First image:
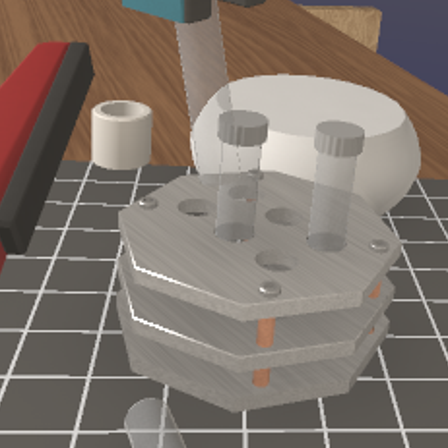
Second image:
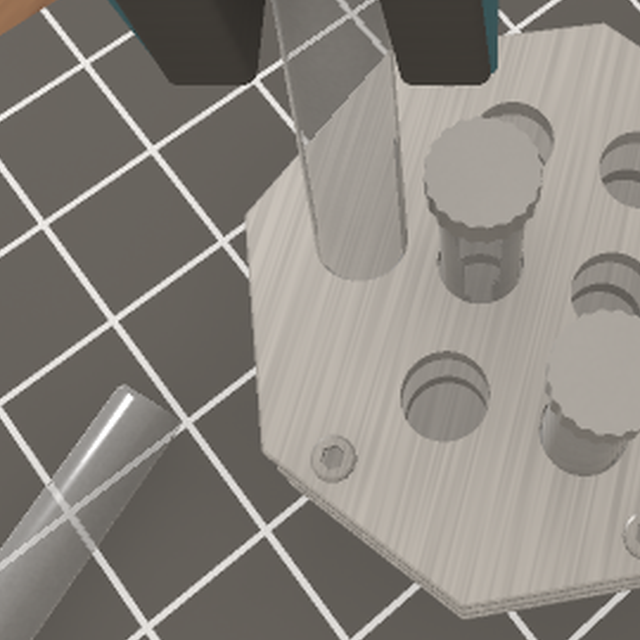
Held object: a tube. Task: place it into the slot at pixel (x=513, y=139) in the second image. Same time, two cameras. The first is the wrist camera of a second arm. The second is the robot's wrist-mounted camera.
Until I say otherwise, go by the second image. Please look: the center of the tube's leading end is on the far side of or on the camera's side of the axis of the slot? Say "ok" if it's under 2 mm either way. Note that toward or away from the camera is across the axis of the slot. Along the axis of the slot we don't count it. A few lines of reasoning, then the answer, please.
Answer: The second image: leading end at (362, 245), slot at (513, 139)
The first image: leading end at (220, 180), slot at (197, 207)
Let g be the gap along the axis, d the offset away from the second image's camera, and s the offset to the right in the second image
s ≈ -22.7 mm
In the second image it looks -15.7 mm out along the axis: 0.38 g + 0.92 d + 0.13 s = -15.7
In the first image it looks 8.1 mm out along the axis: 0.89 g + 0.26 d + 0.36 s = 8.1
Solving: g = 25.4 mm, d = -24.3 mm
So: Camera's side
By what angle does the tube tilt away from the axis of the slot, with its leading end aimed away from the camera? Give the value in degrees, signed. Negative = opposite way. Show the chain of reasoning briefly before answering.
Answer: If it were straight, the tube would be seen about 18° from end-on
It's seen about 33° from end-on
Its upper end leans 33 - 18 = 15° away from the camera, so its leading end points towards the camera
So: -15
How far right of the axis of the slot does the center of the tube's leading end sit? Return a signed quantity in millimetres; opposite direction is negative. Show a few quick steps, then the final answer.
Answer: Leading end at (362, 245), slot at (513, 139)
Gap along the axis ≈ 25.6 mm
Pushed straight in, it lands at (374, 296)
Its miss has a component of 145.8 px left
Scale that way ≈ 6.42 px/mm
Offset = 145.8 / 6.42 = 22.7 mm
So: -22.7
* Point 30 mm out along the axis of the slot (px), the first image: (202, 125)
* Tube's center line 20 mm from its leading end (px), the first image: (211, 114)
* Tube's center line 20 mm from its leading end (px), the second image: (351, 157)
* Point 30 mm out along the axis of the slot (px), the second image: (519, 59)
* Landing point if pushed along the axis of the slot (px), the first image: (215, 256)
